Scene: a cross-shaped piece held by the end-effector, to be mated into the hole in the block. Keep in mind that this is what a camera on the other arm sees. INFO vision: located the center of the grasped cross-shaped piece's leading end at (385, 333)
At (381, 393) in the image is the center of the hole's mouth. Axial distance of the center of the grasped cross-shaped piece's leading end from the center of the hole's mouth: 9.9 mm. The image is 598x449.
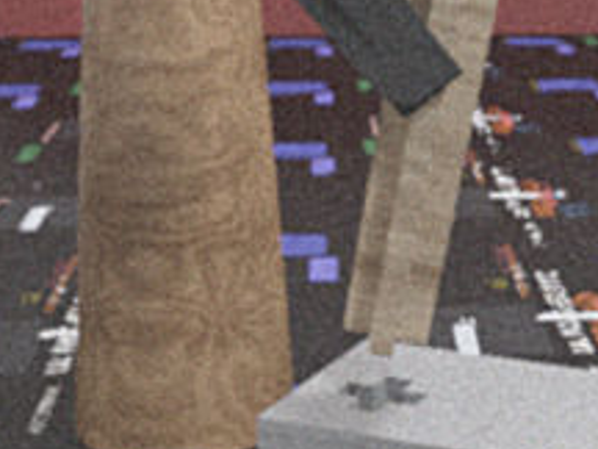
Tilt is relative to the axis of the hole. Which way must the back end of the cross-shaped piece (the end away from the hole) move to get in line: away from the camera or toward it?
Away from the camera

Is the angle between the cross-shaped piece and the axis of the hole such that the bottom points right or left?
left

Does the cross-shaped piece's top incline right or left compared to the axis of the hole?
right

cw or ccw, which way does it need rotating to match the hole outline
cw

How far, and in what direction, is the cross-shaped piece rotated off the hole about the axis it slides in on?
18 degrees counterclockwise

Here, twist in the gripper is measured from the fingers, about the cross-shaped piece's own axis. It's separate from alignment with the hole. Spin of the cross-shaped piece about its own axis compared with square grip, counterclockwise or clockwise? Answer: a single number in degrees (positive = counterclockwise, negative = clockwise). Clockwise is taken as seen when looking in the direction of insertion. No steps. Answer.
7
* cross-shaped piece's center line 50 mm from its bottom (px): (439, 52)
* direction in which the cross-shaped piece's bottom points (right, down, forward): [-0.21, 0.85, 0.48]
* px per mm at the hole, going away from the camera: 2.4
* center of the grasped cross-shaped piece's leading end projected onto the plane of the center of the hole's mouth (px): (386, 393)
